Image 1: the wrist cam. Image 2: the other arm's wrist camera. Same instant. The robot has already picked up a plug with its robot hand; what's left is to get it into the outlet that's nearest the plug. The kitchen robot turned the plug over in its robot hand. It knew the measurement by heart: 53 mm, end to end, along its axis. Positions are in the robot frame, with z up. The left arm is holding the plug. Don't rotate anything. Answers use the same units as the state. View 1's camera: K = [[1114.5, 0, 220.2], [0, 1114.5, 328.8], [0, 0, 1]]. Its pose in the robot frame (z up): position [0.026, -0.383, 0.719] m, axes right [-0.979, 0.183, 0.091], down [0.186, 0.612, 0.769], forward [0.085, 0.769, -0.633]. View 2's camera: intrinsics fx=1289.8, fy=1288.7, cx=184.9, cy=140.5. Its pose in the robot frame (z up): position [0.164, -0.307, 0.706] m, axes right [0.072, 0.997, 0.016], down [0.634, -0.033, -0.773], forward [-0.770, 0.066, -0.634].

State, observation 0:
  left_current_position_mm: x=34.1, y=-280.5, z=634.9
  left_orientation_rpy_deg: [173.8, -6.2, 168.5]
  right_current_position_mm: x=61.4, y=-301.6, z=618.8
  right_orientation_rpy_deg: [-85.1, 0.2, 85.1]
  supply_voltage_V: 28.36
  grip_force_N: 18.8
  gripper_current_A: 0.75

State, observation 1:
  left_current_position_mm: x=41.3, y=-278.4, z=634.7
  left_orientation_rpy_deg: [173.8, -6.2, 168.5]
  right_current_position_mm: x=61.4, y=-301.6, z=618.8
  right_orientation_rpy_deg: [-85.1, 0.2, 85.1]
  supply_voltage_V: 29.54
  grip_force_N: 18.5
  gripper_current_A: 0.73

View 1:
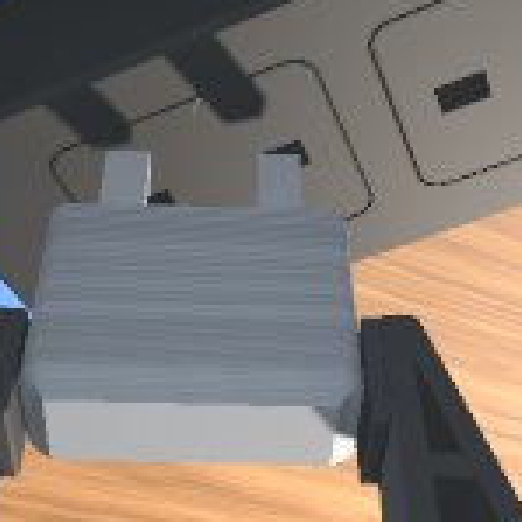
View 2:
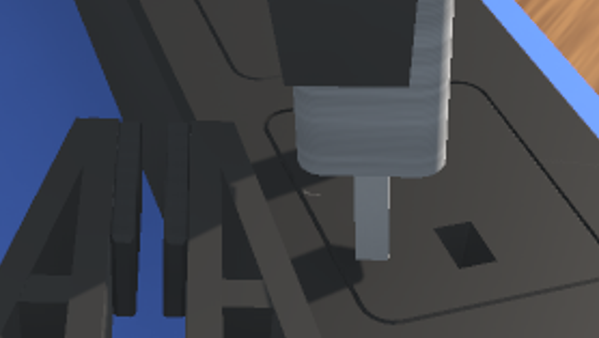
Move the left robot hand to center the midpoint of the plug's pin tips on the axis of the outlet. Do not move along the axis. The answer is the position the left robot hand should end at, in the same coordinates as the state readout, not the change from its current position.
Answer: x=40.5, y=-270.7, z=634.7
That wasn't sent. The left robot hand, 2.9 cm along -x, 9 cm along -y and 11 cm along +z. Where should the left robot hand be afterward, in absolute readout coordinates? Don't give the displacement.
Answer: x=12.3, y=-368.4, z=744.7
